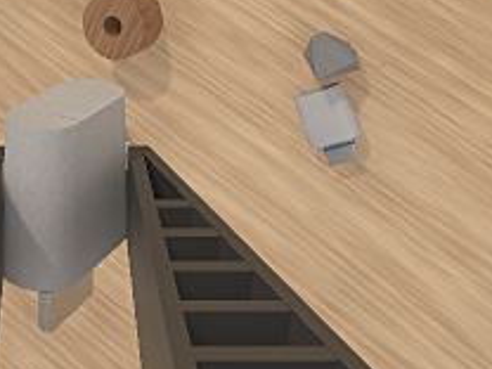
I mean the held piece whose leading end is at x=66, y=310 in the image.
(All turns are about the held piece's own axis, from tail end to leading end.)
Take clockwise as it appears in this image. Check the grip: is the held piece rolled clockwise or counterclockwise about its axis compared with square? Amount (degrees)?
clockwise, 32°
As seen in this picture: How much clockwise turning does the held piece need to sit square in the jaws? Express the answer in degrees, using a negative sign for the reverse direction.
-32
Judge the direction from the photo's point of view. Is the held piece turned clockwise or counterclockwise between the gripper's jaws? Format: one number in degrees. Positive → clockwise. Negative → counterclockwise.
32
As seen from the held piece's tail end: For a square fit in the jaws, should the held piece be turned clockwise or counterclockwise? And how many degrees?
counterclockwise, 32°
